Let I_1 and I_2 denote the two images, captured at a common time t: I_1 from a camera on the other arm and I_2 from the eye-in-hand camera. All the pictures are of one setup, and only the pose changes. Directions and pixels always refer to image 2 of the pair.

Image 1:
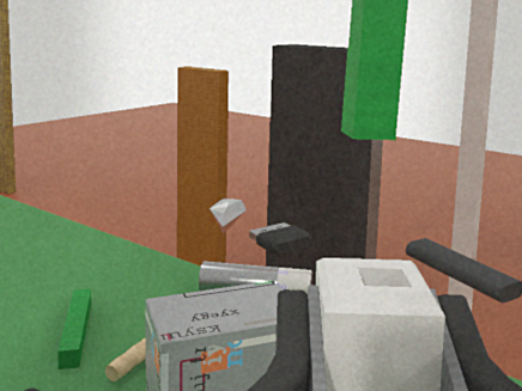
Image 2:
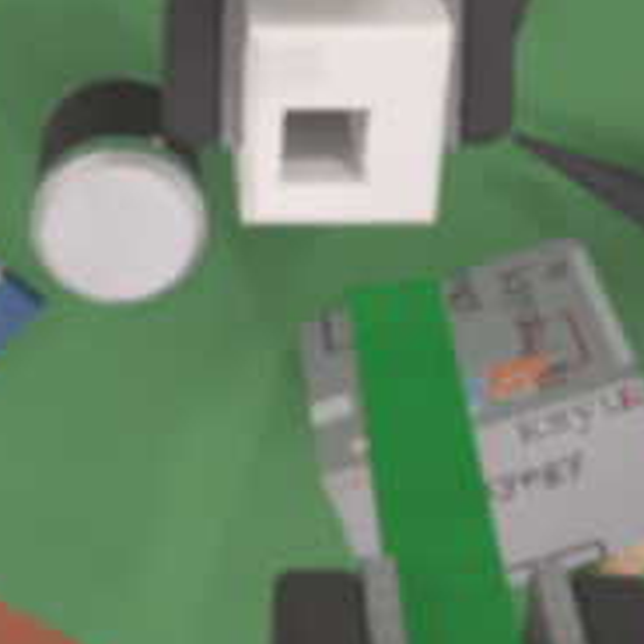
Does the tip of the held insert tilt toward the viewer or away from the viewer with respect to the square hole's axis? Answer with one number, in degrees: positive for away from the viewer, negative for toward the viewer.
1

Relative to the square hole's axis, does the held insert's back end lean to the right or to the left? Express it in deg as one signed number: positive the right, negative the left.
-2

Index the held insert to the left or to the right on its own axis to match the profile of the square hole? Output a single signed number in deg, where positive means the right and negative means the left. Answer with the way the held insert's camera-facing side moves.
9

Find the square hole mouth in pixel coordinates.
(324, 147)

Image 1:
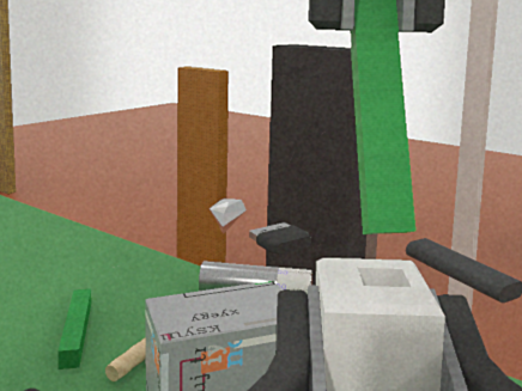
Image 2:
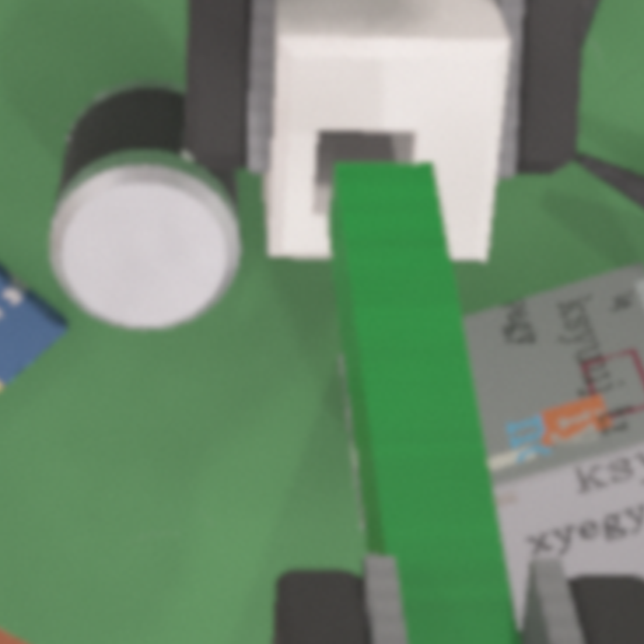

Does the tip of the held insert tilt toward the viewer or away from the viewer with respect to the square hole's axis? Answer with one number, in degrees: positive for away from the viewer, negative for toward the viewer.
-22

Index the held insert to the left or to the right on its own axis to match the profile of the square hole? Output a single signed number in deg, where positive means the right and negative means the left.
0

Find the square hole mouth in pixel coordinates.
(362, 174)

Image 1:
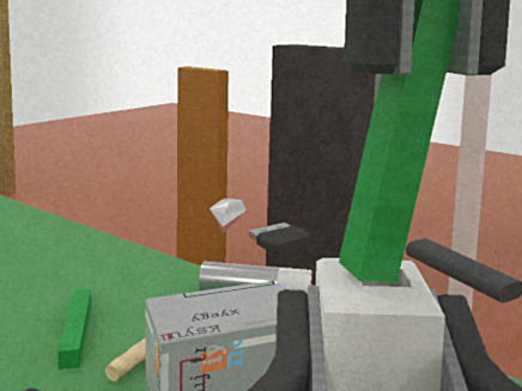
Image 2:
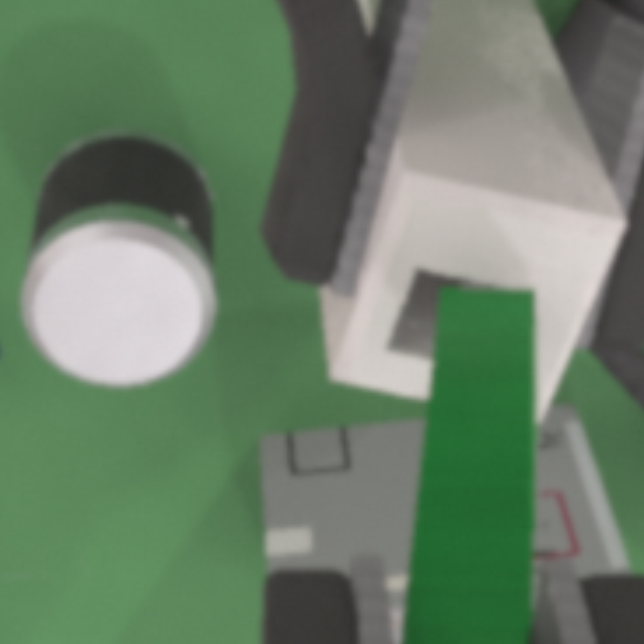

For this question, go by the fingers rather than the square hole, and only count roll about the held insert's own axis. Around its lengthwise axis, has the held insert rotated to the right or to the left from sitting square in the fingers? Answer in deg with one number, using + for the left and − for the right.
7

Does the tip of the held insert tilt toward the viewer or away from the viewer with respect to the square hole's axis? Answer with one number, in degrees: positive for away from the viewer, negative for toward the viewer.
3

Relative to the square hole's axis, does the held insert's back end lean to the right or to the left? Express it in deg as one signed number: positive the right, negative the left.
-10

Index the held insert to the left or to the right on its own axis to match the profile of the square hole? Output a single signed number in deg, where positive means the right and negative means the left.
21

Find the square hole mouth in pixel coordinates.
(448, 320)

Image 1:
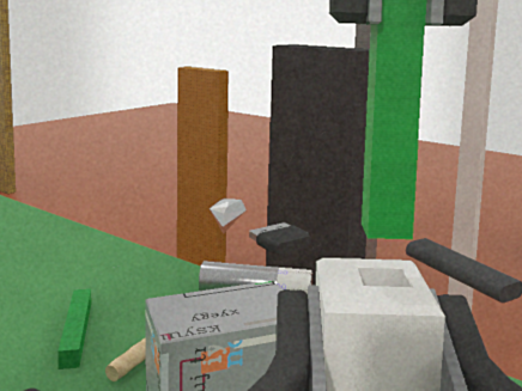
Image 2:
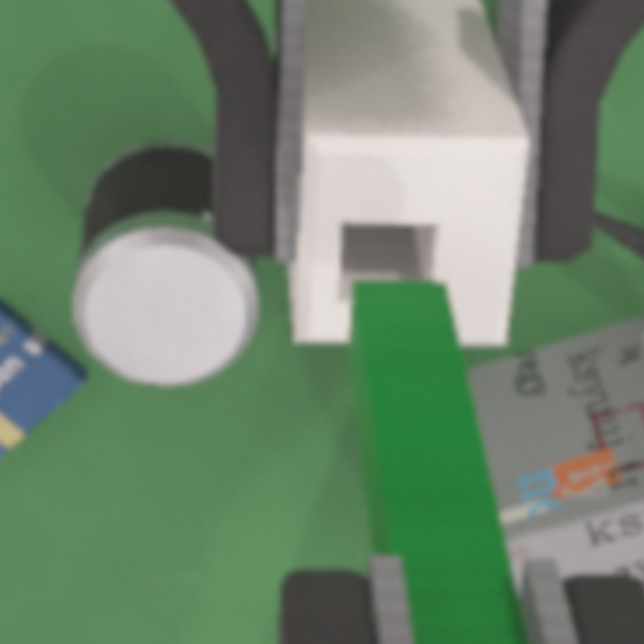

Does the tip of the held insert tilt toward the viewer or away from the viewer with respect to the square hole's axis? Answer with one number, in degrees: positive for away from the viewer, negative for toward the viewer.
0

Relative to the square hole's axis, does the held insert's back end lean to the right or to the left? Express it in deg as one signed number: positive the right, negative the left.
0

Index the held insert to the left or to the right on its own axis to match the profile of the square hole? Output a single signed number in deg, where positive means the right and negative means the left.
0

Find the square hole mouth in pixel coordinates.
(386, 265)
